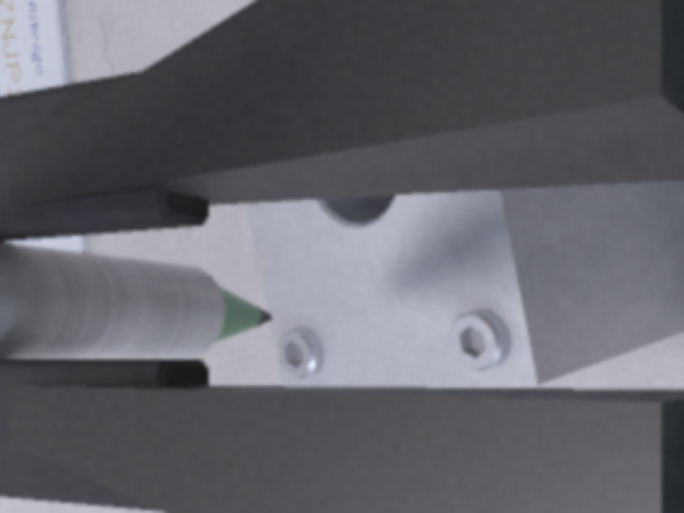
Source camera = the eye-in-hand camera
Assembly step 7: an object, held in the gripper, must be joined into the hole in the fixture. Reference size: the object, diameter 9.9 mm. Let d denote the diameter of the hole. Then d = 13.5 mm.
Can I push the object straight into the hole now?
Not yet. Swing the object's back end 10.1° down in the image and 23.4° away from the camera, pivoting on its leading end. Shift the object 1.47 cm up in the image and 0.28 cm toward the camera. Then push it straight in.
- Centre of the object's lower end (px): (268,317)
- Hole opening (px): (351,168)
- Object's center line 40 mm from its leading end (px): (67,305)
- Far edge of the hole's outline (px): (311,180)
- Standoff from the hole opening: 1.52 cm
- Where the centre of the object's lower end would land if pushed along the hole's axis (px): (361,291)
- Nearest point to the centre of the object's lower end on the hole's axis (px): (255,188)
